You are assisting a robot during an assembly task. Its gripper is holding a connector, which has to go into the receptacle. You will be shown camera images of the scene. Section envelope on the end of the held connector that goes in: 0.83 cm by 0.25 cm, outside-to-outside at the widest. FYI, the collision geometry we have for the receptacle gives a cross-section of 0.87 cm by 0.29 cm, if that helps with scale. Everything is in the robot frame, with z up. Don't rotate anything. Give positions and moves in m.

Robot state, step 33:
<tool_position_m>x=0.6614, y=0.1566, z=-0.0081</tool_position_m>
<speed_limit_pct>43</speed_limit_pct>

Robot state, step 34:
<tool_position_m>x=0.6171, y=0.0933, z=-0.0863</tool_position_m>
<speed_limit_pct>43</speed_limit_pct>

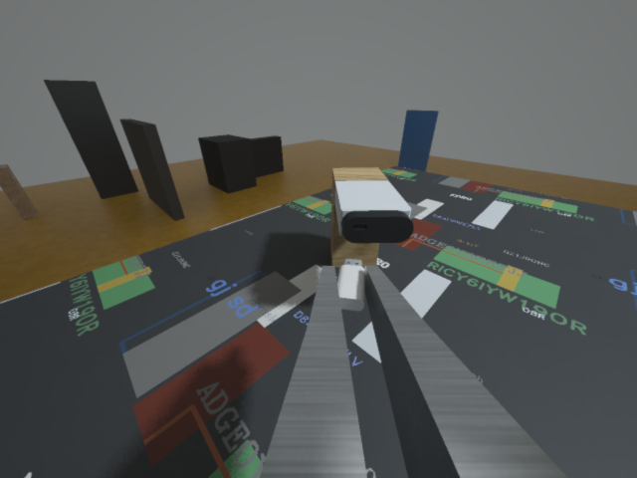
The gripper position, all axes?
x=0.6171, y=0.0933, z=-0.0863
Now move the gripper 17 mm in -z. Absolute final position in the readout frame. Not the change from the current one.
x=0.6171, y=0.0933, z=-0.1033
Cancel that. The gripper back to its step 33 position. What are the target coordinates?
x=0.6614, y=0.1566, z=-0.0081
